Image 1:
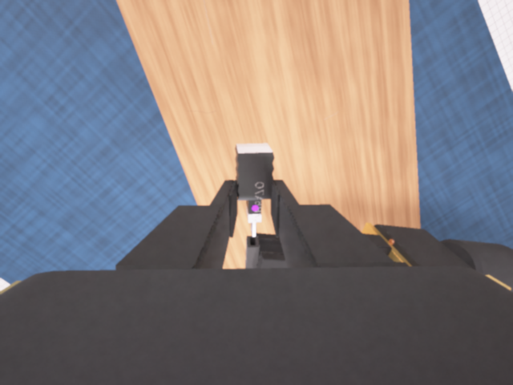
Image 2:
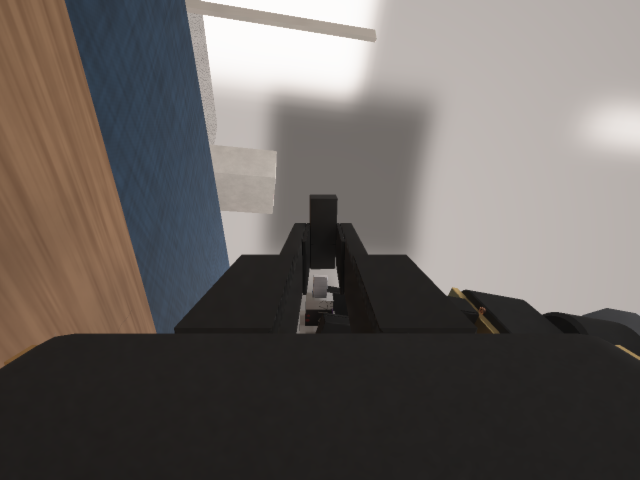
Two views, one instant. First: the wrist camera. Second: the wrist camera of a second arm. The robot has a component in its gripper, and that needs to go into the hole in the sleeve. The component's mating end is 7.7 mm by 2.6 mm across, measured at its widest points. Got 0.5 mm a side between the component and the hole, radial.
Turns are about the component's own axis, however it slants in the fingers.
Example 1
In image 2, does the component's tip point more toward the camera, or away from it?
Toward
